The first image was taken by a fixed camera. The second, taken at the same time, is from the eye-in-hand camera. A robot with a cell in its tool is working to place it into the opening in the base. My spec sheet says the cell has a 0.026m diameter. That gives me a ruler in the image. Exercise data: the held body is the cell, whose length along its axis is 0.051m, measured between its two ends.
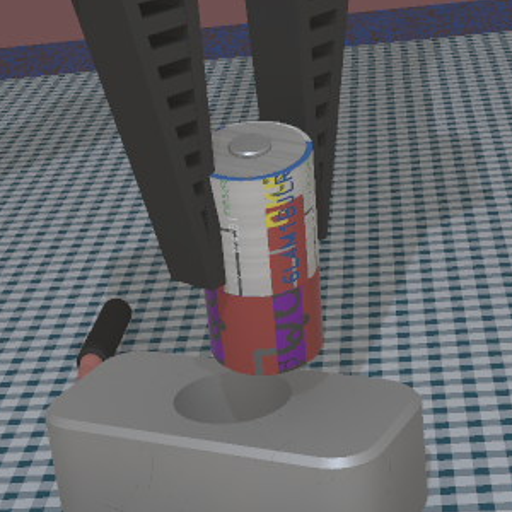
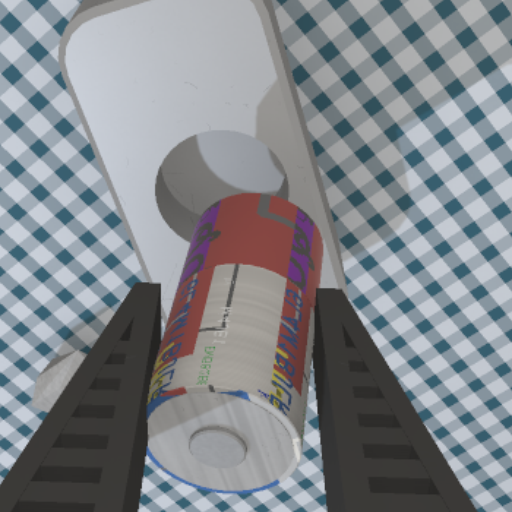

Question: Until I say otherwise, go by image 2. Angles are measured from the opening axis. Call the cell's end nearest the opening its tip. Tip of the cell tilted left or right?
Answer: Right
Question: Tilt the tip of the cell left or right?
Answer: Left
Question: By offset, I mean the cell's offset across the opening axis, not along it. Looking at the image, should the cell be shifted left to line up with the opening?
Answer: Yes
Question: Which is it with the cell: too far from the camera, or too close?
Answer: Too far from the camera, 6 mm.
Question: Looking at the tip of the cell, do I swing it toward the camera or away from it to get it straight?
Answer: Away
